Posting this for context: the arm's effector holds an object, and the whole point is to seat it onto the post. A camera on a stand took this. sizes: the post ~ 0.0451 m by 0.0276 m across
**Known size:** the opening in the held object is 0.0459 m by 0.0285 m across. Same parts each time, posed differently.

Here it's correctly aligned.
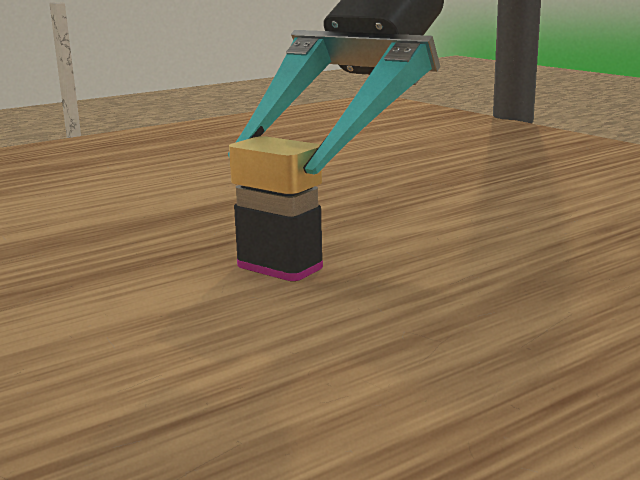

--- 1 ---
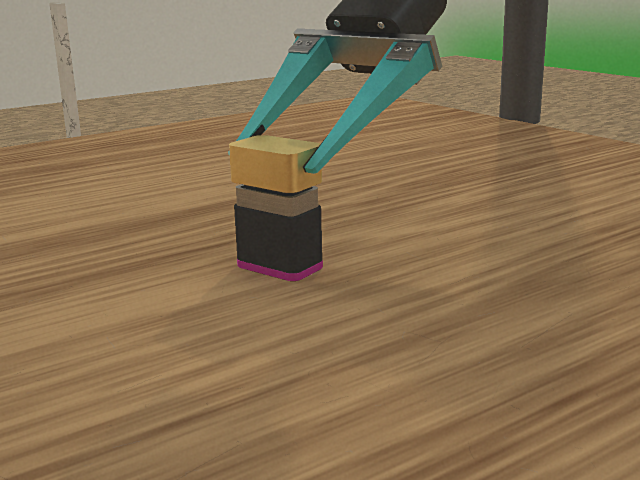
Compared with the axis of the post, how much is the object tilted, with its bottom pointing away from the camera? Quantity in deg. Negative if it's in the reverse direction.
0

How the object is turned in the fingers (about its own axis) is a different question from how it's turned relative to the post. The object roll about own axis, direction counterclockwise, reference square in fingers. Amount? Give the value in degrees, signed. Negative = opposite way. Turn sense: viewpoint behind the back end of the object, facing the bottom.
1
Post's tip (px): [276, 187]
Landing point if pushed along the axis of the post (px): [276, 187]
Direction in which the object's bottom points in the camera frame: [0.02, 0.94, 0.34]
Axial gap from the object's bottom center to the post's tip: 3.7 mm
